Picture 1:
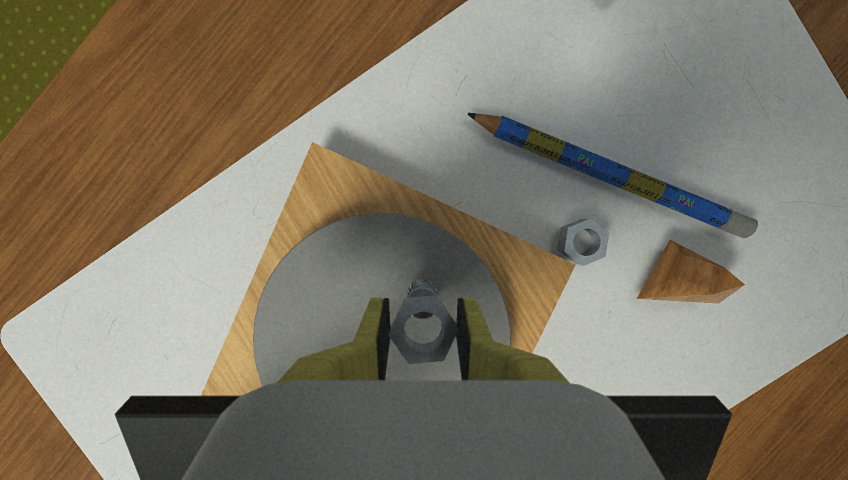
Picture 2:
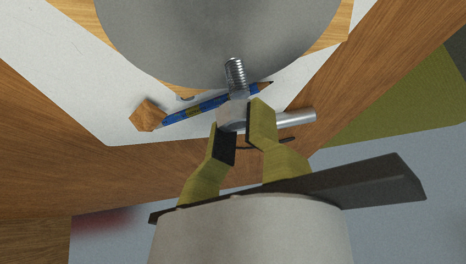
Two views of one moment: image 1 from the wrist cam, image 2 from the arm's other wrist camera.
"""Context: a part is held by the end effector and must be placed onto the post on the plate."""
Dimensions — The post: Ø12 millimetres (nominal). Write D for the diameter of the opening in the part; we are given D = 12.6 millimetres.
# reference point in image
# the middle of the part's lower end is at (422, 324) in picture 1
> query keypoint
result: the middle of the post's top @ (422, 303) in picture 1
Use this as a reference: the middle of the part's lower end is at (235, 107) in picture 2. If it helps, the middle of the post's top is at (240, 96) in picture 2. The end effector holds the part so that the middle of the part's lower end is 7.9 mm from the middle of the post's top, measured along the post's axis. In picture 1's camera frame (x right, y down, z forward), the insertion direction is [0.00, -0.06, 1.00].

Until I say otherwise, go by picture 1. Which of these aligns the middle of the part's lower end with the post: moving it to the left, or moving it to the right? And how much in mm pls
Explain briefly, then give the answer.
Leading end at (422, 324), post at (422, 303)
Gap along the axis ≈ 7.9 mm
Pushed straight on, it lands at (423, 319)
Its miss has a component of 0.6 px to the right
Scale that way ≈ 2.81 px/mm
Offset = 0.6 / 2.81 = 0.2 mm
So: 0.2 mm left

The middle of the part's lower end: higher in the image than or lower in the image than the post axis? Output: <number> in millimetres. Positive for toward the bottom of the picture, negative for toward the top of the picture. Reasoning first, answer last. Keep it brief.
Leading end at (422, 324), post at (422, 303)
Gap along the axis ≈ 7.9 mm
Pushed straight on, it lands at (423, 319)
Its miss has a component of 15.5 px toward the bottom of the picture
Scale that way ≈ 2.78 px/mm
Offset = 15.5 / 2.78 = 5.6 mm
So: 5.6
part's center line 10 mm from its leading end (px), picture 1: (423, 331)
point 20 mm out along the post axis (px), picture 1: (422, 317)
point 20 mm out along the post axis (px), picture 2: (246, 129)
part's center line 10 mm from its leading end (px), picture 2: (238, 125)
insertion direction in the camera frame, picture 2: [-0.16, -0.93, 0.32]
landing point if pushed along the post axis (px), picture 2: (232, 94)
